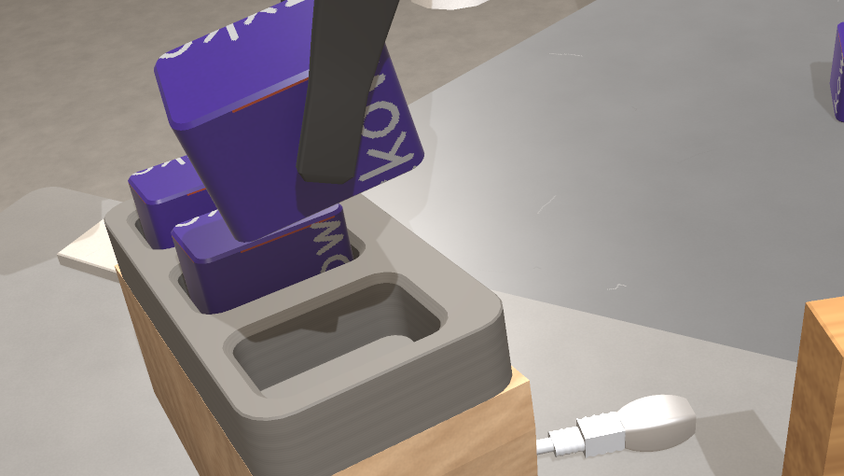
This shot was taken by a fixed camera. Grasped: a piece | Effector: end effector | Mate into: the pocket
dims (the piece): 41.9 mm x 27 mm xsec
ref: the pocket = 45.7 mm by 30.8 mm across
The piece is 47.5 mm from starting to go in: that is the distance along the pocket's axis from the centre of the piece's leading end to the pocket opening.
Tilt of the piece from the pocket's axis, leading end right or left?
Right

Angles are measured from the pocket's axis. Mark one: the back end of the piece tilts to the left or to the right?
left

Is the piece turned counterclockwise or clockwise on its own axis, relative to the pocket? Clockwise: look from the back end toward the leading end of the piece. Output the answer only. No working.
Clockwise

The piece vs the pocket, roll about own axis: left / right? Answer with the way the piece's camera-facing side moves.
Left

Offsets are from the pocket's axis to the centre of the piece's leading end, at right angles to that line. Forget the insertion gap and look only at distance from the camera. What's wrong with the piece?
Too close to the camera.

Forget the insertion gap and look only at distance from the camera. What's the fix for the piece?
Move it away from the camera.

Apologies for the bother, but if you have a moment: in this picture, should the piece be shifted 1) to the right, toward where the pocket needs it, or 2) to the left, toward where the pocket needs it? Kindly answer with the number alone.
2

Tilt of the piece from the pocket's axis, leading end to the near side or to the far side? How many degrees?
15° to the far side

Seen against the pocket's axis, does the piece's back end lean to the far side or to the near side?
Near side

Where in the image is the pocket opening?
(334, 330)

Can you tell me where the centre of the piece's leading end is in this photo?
(318, 168)

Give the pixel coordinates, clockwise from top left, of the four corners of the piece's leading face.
(217, 173), (387, 97), (425, 163), (241, 246)

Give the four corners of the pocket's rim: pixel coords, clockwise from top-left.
(223, 339), (389, 271), (448, 321), (270, 400)

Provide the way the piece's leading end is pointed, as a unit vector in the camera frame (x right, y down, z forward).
[0.26, 0.68, 0.69]

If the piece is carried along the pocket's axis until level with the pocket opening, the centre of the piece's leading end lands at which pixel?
(359, 355)
